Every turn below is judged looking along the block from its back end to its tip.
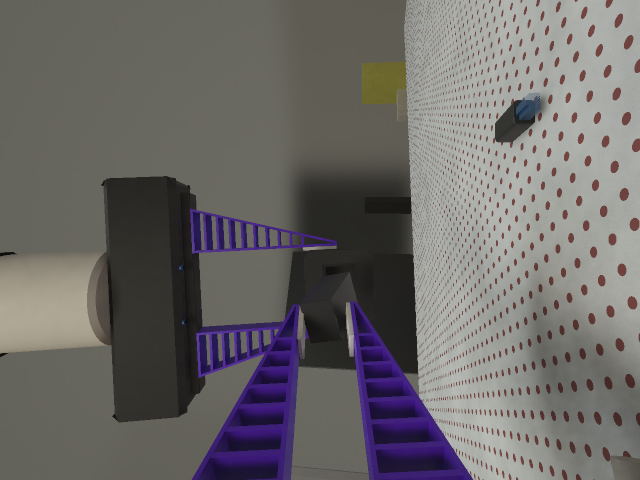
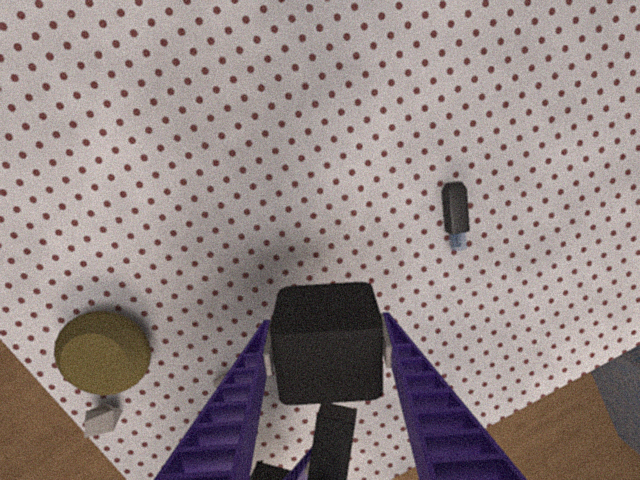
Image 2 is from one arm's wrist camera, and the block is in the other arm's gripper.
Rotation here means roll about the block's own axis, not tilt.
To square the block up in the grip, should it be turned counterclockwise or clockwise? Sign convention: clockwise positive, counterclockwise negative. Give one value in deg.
12

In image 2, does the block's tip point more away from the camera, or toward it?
Toward
